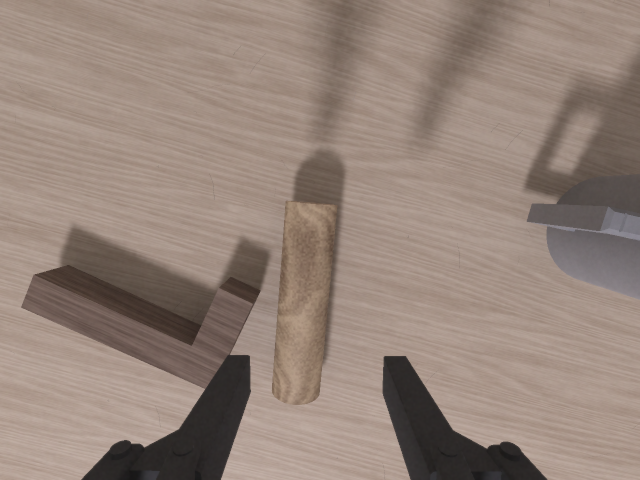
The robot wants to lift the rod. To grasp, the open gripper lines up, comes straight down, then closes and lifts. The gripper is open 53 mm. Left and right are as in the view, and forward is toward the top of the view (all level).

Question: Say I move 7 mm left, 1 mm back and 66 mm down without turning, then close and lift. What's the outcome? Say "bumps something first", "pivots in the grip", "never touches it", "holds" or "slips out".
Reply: never touches it

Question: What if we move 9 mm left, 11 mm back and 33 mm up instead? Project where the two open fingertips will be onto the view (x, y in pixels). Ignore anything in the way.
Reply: (201, 467) and (374, 467)

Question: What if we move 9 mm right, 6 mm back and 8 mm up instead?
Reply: (271, 399) and (410, 400)
